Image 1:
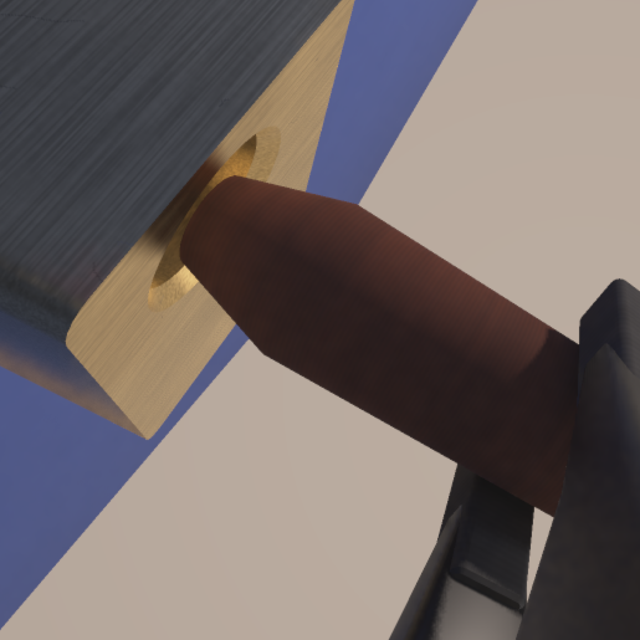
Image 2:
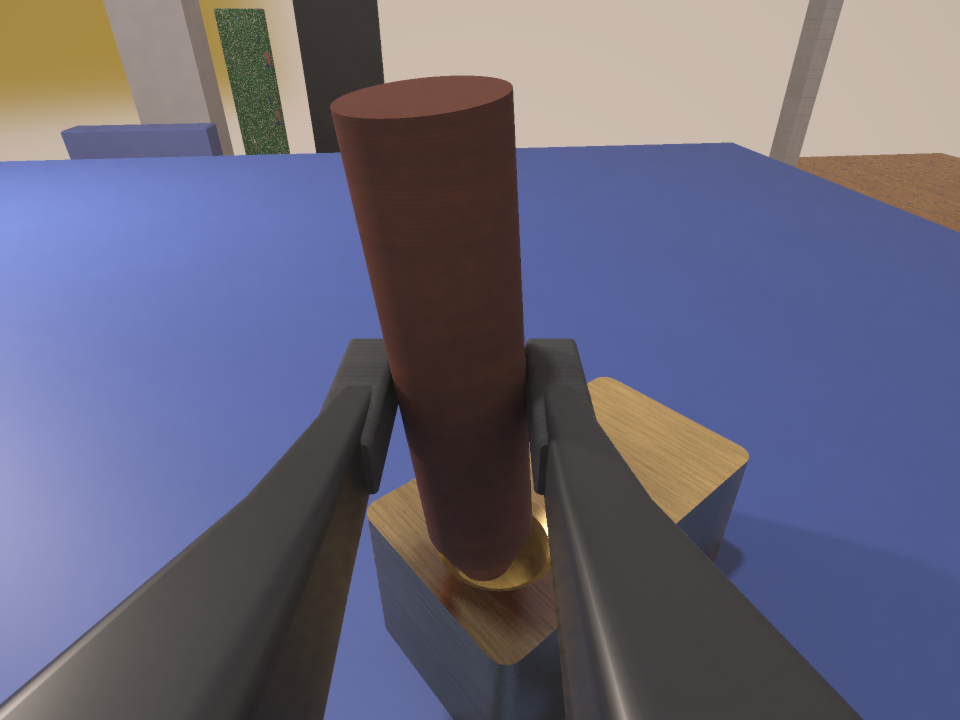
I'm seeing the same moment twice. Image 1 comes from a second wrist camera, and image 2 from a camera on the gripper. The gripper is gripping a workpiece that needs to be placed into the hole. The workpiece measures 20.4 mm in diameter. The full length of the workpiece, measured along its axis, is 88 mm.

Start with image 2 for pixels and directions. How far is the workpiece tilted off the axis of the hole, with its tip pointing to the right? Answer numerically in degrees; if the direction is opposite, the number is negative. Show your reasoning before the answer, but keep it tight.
Tip at [484, 555]
50 mm back along its center line: [458, 363]
If it were straight, that would be at [483, 347]
The difference has a component of 24.4 px to the left
At about 6.41 px/mm, that's 24.4 / 6.41 = 3.8 mm
Its rear end leans asin(3.8 / 50) = 4° that way, so its tip points to the right
=> 4
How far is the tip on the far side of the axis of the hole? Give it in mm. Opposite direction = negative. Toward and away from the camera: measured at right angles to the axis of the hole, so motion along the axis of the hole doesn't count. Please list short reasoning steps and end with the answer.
Image 2: tip at [484, 555], hole at [497, 537]
Image 1: tip at [213, 220], hole at [218, 220]
Let g be the gap along the axis, d the offset away from image 2's camera, and s the offset to the right in image 2
s ≈ -2.8 mm
In image 2 it looks -3.7 mm out along the axis: 0.65 g + 0.76 d + 0.01 s = -3.7
In image 1 it looks -0.4 mm out along the axis: 0.98 g + 0.17 d + 0.1 s = -0.4
Solving: g = 0.8 mm, d = -5.6 mm
=> -5.6
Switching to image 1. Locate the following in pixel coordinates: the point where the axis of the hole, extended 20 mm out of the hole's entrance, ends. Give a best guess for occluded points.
[366, 313]
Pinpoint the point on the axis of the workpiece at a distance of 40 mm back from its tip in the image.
[516, 401]
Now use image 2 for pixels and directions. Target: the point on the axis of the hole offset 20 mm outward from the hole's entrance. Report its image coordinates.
[498, 468]
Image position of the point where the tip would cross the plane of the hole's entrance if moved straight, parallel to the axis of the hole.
[484, 558]
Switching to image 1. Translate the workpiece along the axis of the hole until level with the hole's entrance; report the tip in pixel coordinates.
[205, 216]
